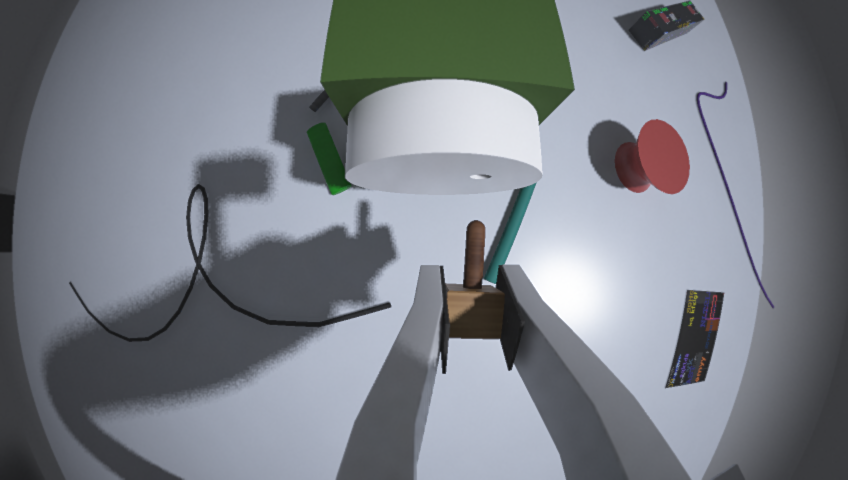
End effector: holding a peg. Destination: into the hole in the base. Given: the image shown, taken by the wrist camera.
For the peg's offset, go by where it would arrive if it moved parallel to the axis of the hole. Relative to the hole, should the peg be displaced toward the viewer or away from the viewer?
Toward the viewer
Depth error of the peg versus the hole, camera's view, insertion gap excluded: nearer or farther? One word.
farther
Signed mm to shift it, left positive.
-1.7 mm
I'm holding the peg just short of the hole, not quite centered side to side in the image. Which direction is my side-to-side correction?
Rightward.
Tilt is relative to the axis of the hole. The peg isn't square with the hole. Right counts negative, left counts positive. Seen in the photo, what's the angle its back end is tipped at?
3°
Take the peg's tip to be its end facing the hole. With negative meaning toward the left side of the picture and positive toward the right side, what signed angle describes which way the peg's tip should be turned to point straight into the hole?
-3°
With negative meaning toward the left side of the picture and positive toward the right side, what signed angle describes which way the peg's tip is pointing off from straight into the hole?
+3°
